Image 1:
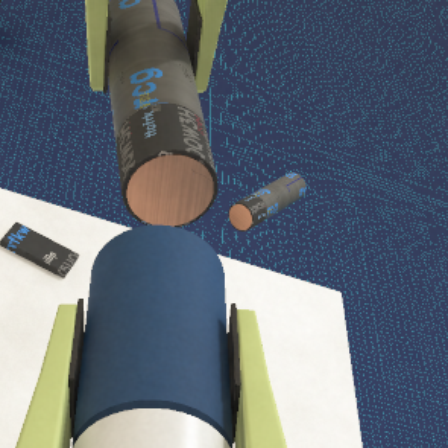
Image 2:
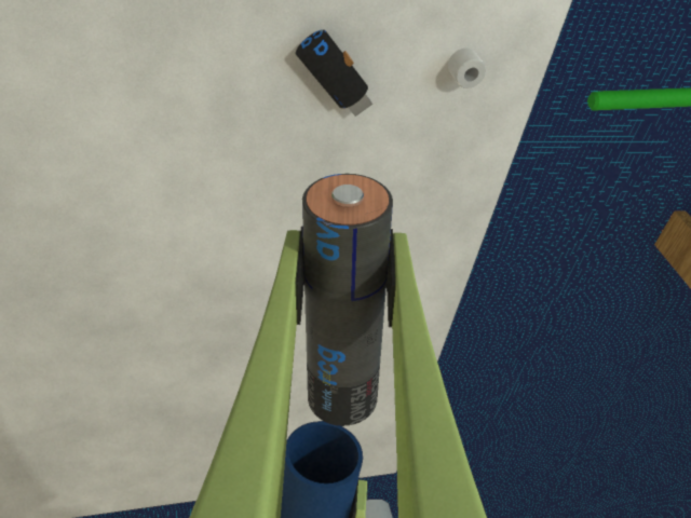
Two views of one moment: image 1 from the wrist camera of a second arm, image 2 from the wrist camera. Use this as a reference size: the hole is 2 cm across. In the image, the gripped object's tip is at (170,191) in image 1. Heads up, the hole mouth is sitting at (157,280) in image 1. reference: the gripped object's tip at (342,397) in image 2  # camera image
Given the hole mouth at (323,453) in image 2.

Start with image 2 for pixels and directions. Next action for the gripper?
Swing the gripped object's back end 6 degrees to the right and 4 degrees further from the camera, pivoting on its tip. Move the gripped object 2.0 mm to the left and 0.8 mm further from the camera. Then slide it straight in.
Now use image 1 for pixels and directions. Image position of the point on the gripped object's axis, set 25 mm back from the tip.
(157,117)
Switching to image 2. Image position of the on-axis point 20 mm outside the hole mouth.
(332,408)
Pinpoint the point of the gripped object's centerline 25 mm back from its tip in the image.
(344,333)
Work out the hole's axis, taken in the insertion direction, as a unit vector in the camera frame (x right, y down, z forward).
[-0.14, 0.77, 0.62]
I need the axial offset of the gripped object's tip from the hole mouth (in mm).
25.8
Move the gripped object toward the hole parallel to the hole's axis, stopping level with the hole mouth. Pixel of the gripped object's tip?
(330,456)
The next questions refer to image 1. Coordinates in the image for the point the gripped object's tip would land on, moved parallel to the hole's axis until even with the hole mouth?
(168,276)
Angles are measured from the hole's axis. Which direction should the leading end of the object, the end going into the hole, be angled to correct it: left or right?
left
